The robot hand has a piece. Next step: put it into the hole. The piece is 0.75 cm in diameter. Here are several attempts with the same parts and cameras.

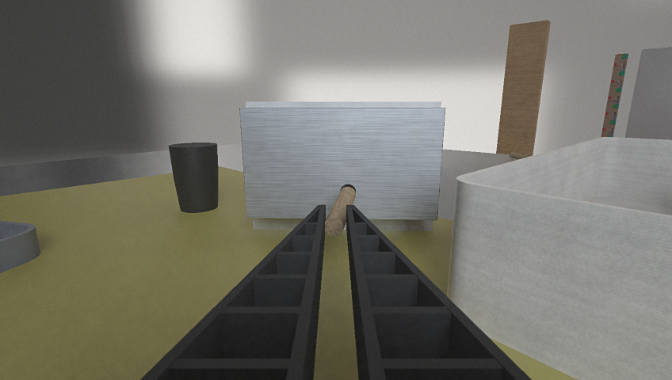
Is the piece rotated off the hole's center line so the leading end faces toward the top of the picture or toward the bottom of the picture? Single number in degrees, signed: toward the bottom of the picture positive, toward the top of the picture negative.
-5
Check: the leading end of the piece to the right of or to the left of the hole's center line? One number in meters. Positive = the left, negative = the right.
0.0000
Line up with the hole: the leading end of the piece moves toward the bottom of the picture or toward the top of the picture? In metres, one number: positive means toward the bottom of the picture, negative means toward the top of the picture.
-0.0001
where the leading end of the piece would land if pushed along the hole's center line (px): [348, 192]

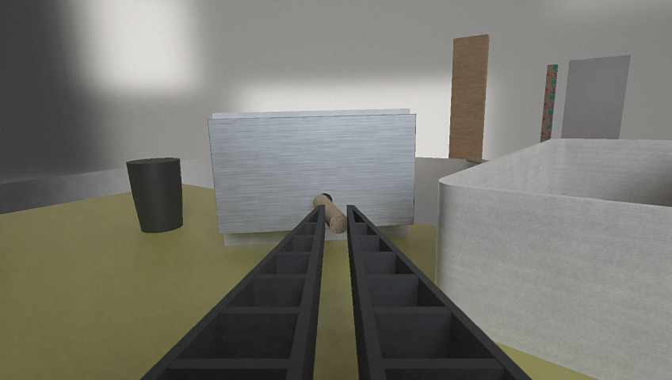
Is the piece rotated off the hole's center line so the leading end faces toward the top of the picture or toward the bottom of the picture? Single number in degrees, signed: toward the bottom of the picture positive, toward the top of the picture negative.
+1
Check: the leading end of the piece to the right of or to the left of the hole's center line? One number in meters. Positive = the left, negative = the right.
+0.0017
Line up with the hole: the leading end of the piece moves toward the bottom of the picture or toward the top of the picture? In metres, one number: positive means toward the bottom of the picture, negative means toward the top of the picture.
-0.0001
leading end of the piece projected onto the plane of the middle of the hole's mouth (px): [320, 201]

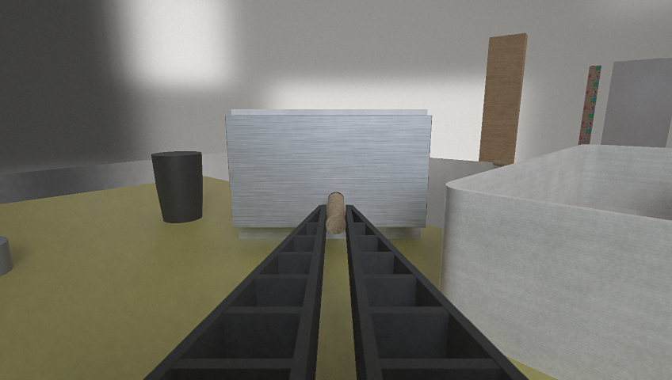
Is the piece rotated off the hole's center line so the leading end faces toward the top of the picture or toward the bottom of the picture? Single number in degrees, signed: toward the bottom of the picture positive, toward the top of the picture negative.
0
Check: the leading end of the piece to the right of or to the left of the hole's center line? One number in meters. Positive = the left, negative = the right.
0.0000
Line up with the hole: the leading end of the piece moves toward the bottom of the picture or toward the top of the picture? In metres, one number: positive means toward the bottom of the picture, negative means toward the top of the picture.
0.0000
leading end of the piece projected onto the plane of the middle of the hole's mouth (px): [335, 199]

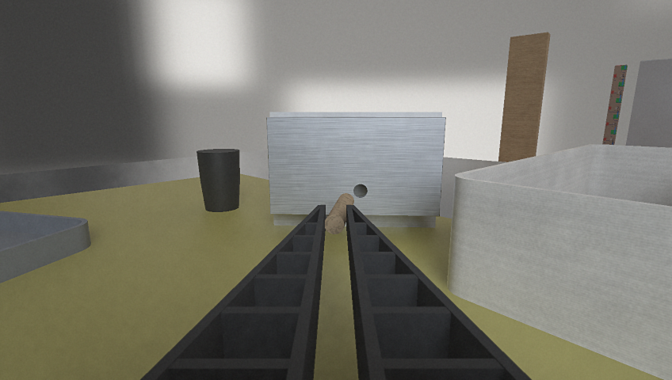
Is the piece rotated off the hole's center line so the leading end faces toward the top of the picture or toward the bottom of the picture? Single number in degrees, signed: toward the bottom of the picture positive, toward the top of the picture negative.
0
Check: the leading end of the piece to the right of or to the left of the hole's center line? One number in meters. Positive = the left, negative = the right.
+0.0072
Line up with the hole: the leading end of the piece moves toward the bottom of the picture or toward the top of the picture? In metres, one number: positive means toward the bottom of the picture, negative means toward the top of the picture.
+0.0010
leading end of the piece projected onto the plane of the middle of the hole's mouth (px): [347, 189]

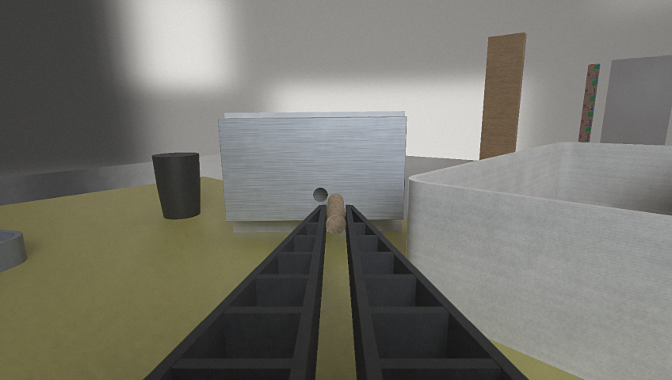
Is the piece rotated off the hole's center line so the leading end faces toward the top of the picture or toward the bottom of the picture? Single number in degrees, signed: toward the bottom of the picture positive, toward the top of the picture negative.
+1
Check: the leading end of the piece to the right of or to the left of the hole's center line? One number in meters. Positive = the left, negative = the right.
-0.0080
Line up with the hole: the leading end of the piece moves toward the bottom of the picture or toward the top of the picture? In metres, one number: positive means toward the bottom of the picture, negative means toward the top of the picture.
+0.0007
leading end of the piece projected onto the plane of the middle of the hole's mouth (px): [335, 193]

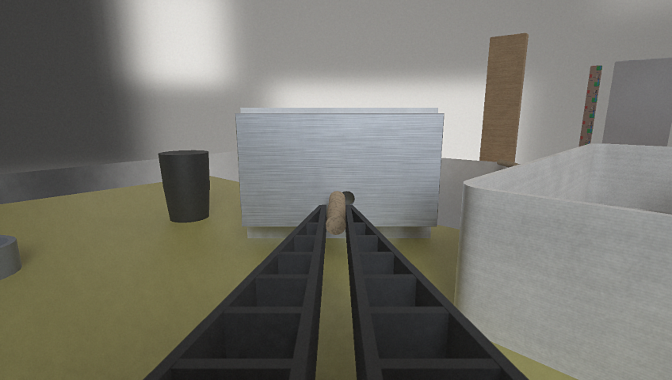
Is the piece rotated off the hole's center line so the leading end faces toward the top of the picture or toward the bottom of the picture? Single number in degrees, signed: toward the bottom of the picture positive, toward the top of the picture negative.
-2
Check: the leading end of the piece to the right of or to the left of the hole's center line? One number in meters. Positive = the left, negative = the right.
+0.0045
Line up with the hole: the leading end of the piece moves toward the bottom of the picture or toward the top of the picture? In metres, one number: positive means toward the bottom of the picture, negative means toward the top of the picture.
+0.0002
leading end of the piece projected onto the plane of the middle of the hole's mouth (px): [337, 198]

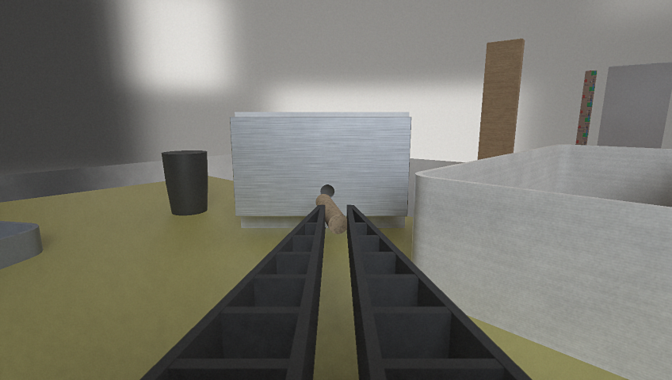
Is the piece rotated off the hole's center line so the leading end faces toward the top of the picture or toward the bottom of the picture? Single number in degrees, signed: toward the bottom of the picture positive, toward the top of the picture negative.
0
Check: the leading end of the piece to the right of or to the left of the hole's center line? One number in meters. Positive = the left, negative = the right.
+0.0013
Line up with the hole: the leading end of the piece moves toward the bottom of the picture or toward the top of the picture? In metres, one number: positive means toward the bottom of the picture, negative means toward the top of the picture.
+0.0001
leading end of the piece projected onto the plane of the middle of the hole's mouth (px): [325, 191]

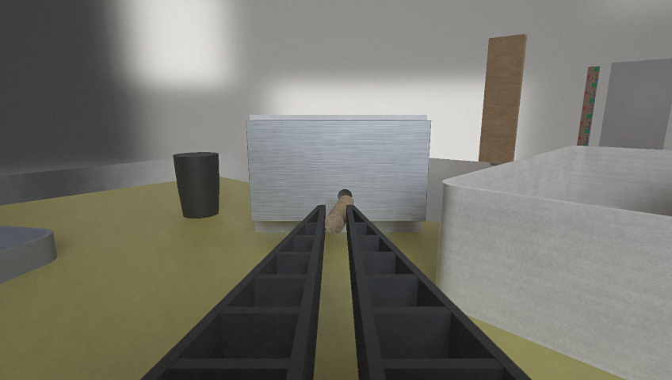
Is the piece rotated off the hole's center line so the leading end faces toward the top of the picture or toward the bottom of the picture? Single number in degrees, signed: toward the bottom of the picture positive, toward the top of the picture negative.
+2
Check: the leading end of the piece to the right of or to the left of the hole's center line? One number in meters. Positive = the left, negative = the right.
0.0000
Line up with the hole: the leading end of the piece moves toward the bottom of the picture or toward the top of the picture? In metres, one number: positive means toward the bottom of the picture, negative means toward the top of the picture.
+0.0016
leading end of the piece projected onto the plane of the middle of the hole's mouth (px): [344, 193]
